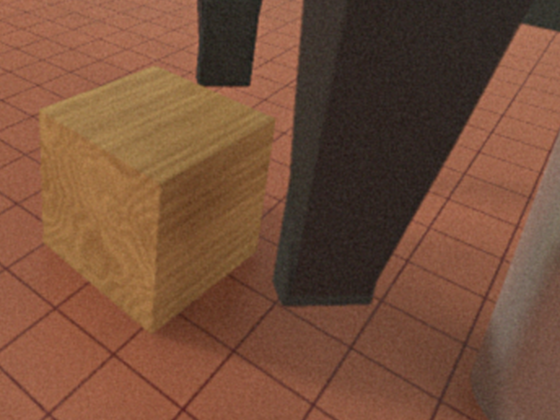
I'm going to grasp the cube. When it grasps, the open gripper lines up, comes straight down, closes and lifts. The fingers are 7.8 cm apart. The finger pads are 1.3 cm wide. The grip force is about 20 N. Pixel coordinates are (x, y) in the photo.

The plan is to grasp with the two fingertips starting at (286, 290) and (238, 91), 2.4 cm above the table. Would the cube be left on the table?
Yes
